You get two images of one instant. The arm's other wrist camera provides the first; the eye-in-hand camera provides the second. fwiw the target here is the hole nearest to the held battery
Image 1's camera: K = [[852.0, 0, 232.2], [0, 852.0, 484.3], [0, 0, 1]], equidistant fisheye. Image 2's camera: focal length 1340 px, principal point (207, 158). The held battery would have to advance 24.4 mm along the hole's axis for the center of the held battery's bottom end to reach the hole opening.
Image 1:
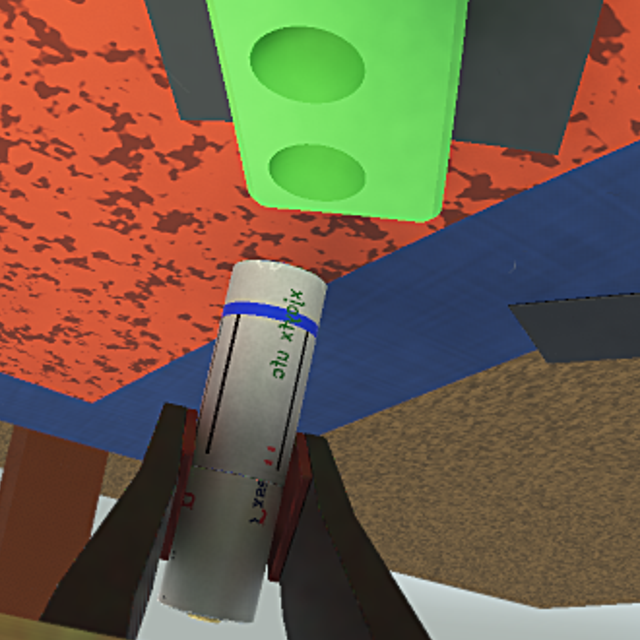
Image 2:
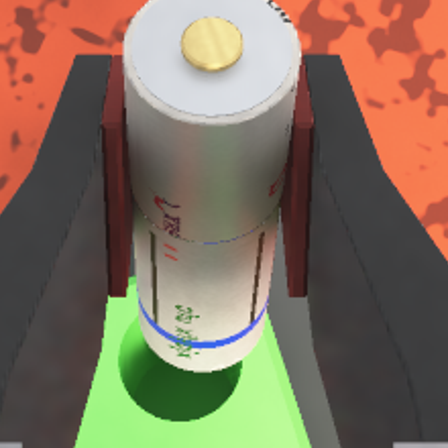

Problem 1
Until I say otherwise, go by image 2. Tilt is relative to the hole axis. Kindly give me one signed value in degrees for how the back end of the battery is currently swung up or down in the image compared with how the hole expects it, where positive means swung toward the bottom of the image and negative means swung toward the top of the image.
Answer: -11°
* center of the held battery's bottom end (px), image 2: (202, 313)
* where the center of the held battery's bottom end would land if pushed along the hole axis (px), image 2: (202, 348)
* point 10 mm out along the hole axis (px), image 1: (310, 214)
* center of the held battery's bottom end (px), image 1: (280, 276)
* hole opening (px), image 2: (180, 359)
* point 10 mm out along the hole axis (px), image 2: (179, 346)
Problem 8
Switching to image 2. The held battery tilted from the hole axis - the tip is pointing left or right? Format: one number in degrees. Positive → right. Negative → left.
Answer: -1
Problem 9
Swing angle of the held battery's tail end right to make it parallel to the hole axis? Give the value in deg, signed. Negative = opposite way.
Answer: -1
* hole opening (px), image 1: (317, 173)
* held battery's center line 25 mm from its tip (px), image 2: (205, 231)
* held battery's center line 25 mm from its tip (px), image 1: (252, 401)
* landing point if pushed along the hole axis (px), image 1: (298, 174)
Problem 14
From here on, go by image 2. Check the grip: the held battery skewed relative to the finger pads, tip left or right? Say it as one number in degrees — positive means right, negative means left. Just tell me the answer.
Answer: -1
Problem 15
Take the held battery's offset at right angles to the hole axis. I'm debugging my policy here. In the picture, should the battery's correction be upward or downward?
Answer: Downward
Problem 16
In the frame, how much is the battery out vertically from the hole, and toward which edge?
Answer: 1.7 mm, toward the top edge
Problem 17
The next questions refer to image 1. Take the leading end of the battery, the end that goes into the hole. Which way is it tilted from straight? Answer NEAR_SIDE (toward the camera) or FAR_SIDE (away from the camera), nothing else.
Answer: NEAR_SIDE
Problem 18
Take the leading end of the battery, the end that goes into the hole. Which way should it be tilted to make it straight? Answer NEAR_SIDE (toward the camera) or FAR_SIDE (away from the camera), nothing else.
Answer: FAR_SIDE
